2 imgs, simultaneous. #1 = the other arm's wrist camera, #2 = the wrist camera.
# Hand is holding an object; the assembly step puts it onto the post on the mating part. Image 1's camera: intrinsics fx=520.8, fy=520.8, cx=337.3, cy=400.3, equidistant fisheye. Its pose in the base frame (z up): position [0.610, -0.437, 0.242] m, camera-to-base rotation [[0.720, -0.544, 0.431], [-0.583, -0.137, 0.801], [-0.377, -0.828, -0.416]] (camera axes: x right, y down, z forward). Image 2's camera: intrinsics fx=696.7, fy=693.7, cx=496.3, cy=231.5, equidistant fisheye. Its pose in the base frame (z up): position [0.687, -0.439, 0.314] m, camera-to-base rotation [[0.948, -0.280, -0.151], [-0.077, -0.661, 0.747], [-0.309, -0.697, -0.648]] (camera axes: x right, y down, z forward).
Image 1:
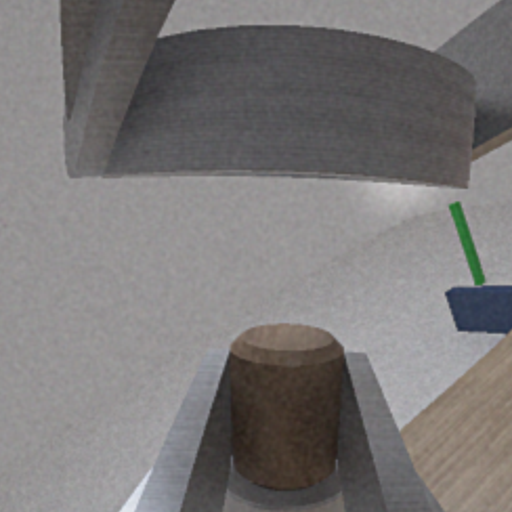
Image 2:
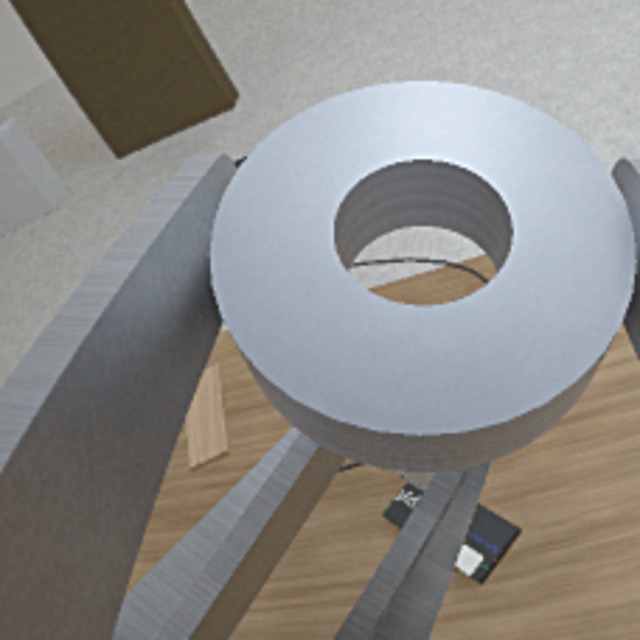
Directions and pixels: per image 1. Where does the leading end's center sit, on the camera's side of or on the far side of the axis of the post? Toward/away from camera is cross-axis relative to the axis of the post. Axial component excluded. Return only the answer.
Camera's side
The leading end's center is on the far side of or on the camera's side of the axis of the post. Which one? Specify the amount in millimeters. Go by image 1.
Camera's side, 6.0 mm
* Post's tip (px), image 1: (287, 335)
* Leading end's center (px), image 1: (284, 175)
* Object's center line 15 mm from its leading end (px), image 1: (289, 85)
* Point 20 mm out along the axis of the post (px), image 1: (291, 227)
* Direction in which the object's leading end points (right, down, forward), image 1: [-0.06, 0.91, 0.40]
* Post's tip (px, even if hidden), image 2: (446, 346)
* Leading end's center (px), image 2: (423, 289)
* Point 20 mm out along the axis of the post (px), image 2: (449, 295)
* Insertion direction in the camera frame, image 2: [-0.09, 0.58, 0.81]
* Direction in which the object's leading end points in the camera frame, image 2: [-0.09, 0.58, 0.81]
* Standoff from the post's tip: 29.0 mm
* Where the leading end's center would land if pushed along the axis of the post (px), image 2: (423, 367)
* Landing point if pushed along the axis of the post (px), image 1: (278, 345)
